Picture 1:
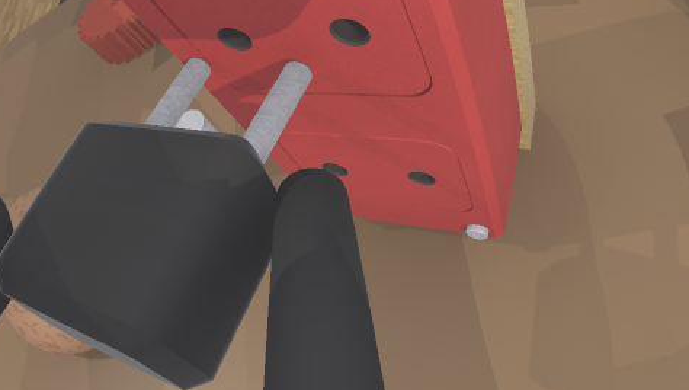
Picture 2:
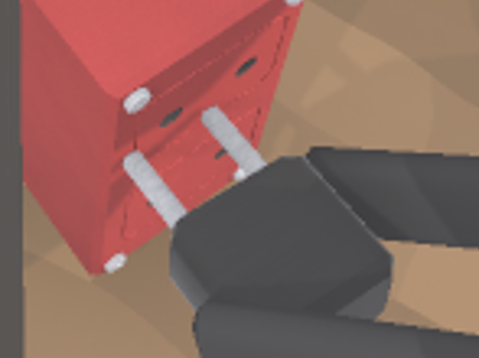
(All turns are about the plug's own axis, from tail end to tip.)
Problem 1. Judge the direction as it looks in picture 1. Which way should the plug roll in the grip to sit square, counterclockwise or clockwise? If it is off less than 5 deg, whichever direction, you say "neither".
clockwise
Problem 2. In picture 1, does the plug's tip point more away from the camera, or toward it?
away
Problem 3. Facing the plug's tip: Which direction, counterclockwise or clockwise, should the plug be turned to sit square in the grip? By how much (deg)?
18 deg counterclockwise
